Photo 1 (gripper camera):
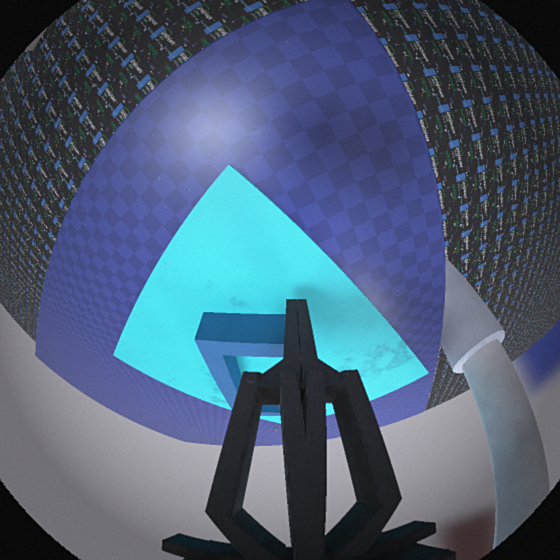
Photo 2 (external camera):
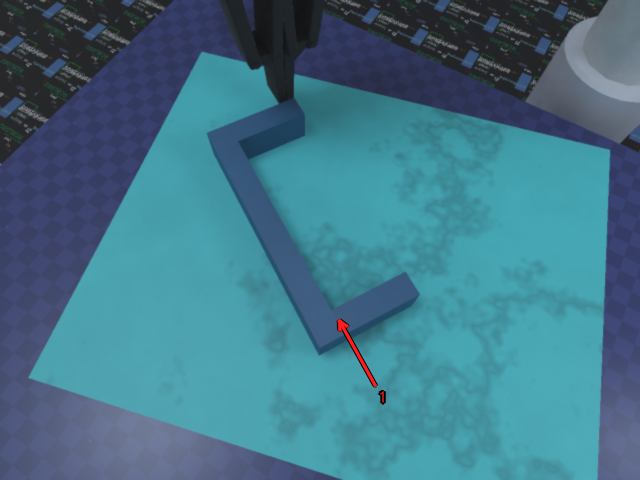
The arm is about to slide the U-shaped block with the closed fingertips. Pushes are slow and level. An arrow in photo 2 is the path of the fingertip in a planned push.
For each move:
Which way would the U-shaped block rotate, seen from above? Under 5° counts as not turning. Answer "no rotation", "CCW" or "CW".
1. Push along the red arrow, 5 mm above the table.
no rotation
